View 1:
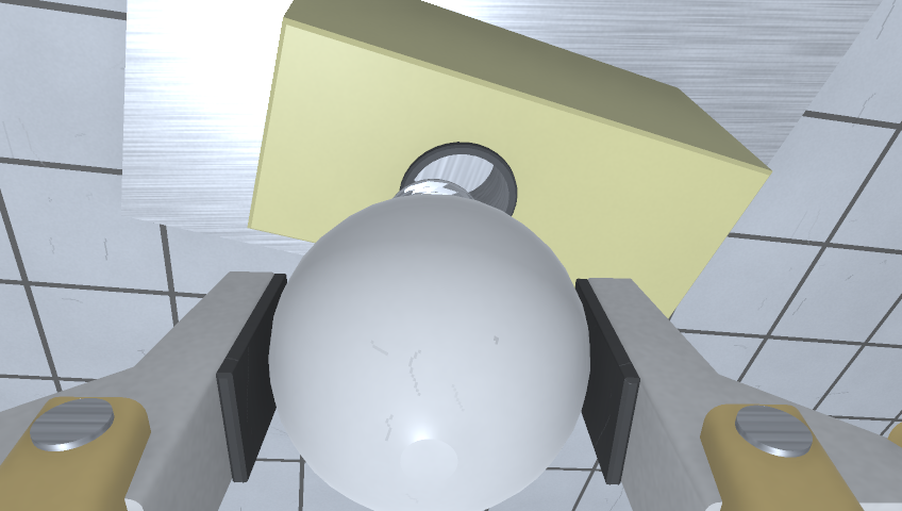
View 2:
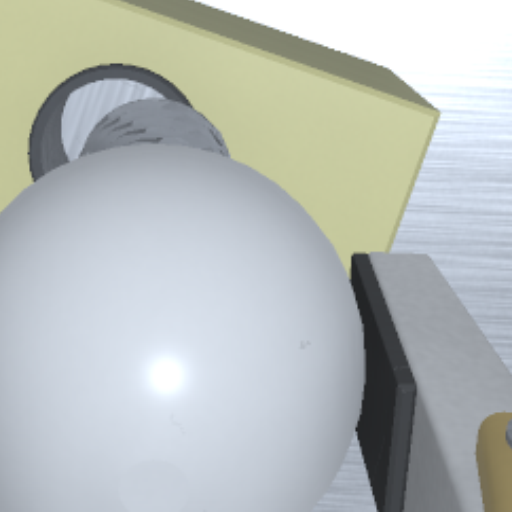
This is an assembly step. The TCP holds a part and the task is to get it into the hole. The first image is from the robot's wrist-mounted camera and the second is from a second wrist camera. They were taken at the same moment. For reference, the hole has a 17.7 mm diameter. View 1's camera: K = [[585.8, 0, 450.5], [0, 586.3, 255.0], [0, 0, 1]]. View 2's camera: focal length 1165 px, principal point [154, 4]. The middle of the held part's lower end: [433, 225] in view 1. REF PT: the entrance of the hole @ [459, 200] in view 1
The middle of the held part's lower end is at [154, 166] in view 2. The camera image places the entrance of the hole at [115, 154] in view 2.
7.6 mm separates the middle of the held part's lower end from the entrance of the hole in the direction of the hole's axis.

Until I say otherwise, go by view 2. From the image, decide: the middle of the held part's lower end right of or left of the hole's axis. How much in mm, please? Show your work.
Leading end at [154, 166], hole at [115, 154]
Gap along the axis ≈ 7.6 mm
Pushed straight in, it lands at [158, 153]
Its miss has a component of 42.1 px right
Scale that way ≈ 8.53 px/mm
Offset = 42.1 / 8.53 = 4.9 mm
=> 4.9 mm right
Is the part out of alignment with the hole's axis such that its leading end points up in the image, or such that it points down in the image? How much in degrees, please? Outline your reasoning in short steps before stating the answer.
Leading end at [154, 166]
50 mm back along its center line: [154, 456]
If it were straight, that would be at [110, 316]
The difference has a component of 145.0 px down in the image
At about 14.31 px/mm, that's 145.0 / 14.31 = 10.1 mm
Its rear end leans asin(10.1 / 50) = 12° that way, so its leading end points up in the image
=> 12° up
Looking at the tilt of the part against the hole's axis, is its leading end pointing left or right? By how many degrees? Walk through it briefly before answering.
Leading end at [154, 166]
50 mm back along its center line: [154, 456]
If it were straight, that would be at [110, 316]
The difference has a component of 41.9 px right
At about 14.61 px/mm, that's 41.9 / 14.61 = 2.9 mm
Its rear end leans asin(2.9 / 50) = 3° that way, so its leading end points left
=> 3° left
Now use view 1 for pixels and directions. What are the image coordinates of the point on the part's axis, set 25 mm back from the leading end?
[432, 297]
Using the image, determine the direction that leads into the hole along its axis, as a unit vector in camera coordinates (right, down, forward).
[-0.08, -0.58, 0.81]
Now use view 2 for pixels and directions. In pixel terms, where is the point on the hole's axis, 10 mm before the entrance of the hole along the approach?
[107, 171]
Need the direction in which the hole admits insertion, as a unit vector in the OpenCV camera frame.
[0.06, -0.06, 1.00]
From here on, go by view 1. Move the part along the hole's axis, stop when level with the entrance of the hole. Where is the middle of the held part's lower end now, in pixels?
[430, 202]
